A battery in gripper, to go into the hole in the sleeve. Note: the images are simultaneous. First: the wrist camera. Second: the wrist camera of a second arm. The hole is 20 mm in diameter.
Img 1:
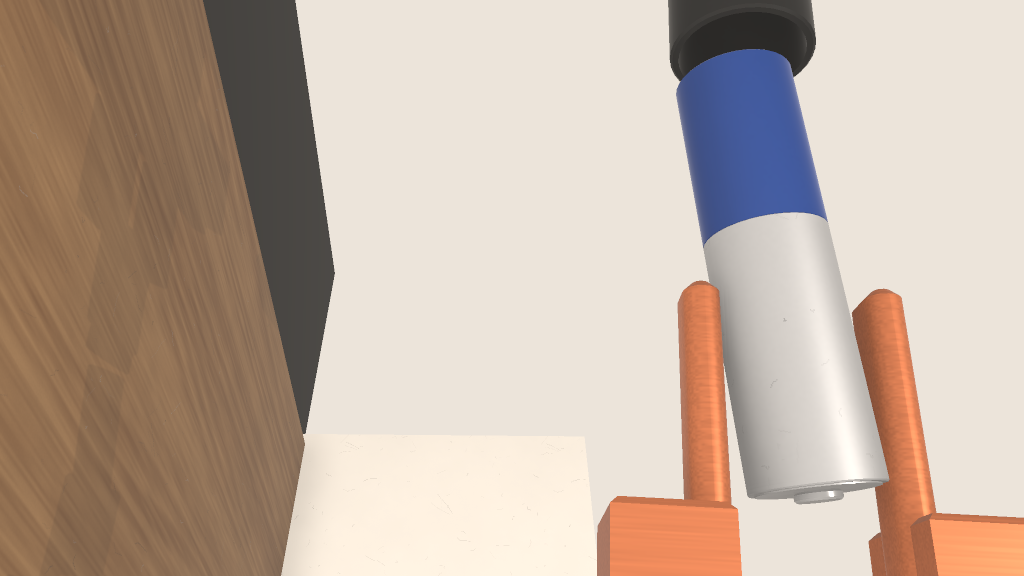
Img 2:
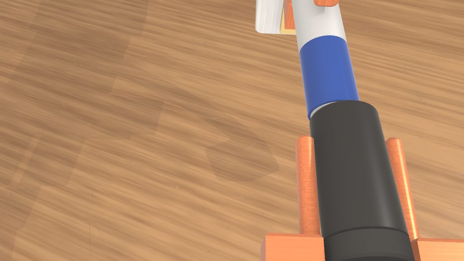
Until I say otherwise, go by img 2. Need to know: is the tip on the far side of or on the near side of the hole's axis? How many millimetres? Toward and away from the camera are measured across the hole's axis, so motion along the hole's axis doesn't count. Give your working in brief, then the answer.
Img 2: tip at [334, 114], hole at [343, 120]
Img 1: tip at [732, 82], hole at [741, 56]
Let g be the gap along the axis, d the offset away from img 2's camera, and s the offset to the right in img 2
s ≈ -2.5 mm
In img 2 it looks 2.7 mm out along the axis: 0.81 g - 0.58 d - 0.01 s = 2.7
In img 1 it looks -1.7 mm across the axis (right is positive): -0.81 d + 0.58 s = -1.7
Solving: g = 3.5 mm, d = 0.3 mm
Final answer: 0.3 mm to the far side
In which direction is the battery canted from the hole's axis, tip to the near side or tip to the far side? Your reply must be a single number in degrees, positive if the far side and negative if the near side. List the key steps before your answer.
Tip at [334, 114]
50 mm back along its center line: [315, 9]
If it were straight, that would be at [319, 21]
The difference has a component of 14.3 px to the near side
At about 1.93 px/mm, that's 14.3 / 1.93 = 7.4 mm
Its rear end leans asin(7.4 / 50) = 9° that way, so its tip points to the far side
Final answer: +9
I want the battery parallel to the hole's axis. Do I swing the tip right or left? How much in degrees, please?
1 degree left
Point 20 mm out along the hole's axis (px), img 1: [749, 161]
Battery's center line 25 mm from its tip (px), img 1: [761, 222]
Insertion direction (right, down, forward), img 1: [0.06, -0.91, 0.40]
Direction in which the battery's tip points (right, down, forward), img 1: [-0.08, -0.93, 0.35]
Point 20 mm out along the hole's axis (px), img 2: [335, 77]
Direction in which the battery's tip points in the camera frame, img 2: [0.03, 0.89, -0.46]
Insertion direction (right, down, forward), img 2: [-0.03, 0.82, -0.58]
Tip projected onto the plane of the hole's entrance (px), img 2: [335, 122]
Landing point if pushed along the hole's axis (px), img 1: [731, 64]
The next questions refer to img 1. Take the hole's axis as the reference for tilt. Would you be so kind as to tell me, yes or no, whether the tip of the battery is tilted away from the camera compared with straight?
No
